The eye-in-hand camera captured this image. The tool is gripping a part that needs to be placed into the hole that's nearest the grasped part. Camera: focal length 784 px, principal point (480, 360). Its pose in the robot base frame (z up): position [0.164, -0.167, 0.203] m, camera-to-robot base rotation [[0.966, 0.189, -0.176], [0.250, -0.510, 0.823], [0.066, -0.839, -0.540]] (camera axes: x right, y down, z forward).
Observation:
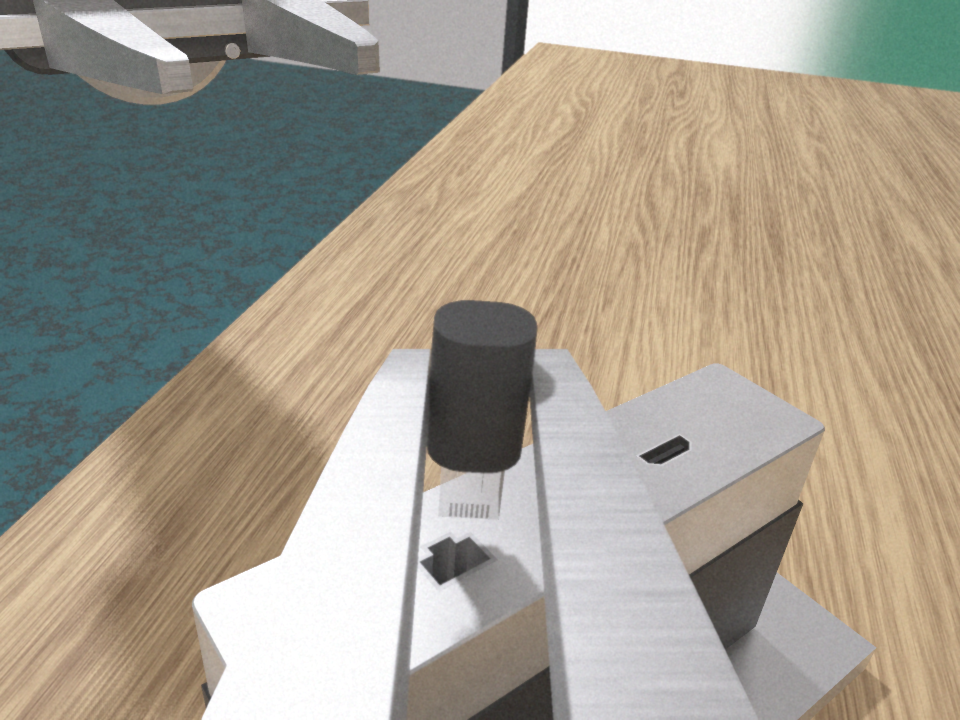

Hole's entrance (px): (455, 560)
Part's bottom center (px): (468, 506)
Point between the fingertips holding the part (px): (479, 363)
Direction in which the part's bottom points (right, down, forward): [-0.07, 0.82, 0.57]
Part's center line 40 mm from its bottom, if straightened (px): (482, 329)
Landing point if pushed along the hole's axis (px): (466, 538)

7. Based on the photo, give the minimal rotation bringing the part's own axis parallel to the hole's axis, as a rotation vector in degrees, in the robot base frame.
[-2, -1, 0]

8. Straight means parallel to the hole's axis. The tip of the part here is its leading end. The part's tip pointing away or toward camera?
away

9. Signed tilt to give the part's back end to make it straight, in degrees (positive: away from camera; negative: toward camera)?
+2°

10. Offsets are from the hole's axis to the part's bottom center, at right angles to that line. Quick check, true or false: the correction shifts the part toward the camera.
True

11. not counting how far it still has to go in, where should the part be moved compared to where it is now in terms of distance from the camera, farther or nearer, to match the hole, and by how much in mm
nearer, 6.1 mm

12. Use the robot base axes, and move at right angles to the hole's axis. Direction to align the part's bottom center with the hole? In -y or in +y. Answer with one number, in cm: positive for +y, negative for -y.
-0.63

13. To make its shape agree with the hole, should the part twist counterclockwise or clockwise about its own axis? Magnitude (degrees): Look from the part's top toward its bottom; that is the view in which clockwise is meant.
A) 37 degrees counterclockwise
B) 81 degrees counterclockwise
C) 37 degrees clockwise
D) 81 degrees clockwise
A

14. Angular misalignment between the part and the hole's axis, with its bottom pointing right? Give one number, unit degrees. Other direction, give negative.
-1
